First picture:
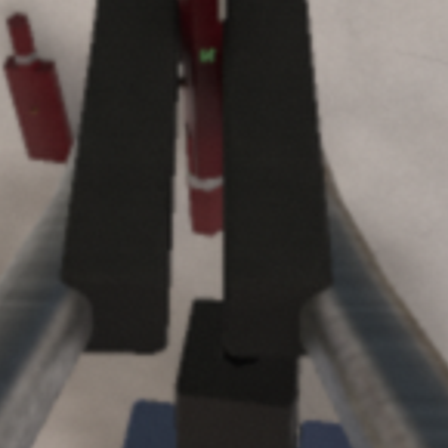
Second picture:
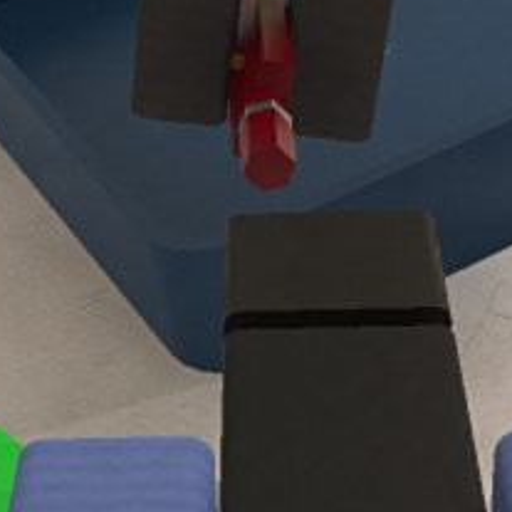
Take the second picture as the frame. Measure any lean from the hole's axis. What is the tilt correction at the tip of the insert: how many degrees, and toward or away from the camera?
2° away from the camera

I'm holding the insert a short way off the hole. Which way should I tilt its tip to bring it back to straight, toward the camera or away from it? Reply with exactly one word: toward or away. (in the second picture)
away

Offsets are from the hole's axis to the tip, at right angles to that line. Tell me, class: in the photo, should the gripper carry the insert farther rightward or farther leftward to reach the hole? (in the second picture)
It should carry it farther rightward.

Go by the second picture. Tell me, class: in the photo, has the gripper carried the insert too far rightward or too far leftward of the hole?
It has carried it too far leftward.

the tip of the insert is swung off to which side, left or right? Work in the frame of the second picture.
right

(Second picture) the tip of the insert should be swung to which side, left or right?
left
